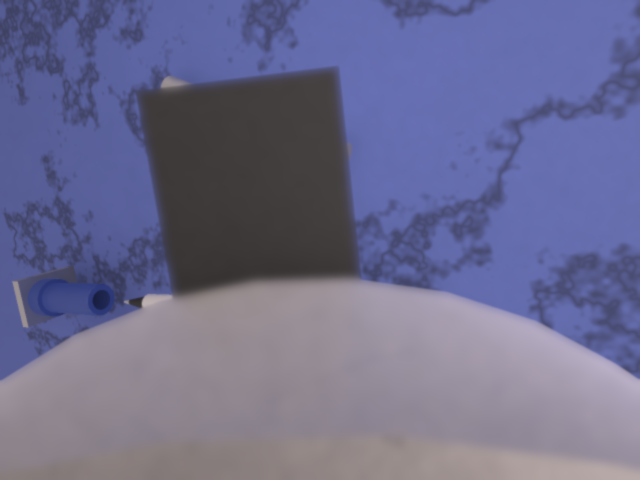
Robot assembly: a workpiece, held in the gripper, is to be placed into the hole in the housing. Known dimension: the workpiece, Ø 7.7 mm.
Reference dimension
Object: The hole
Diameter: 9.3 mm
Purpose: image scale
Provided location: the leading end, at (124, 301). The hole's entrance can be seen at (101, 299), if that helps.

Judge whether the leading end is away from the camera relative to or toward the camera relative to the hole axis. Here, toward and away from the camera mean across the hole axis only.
Toward
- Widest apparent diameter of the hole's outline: 20 px
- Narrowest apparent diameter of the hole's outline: 17 px
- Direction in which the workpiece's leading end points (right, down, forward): [-0.90, 0.03, 0.44]
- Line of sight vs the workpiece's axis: 40.0 degrees
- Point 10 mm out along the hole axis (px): (116, 300)
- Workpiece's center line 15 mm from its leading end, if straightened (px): (148, 302)
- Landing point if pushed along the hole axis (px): (99, 300)
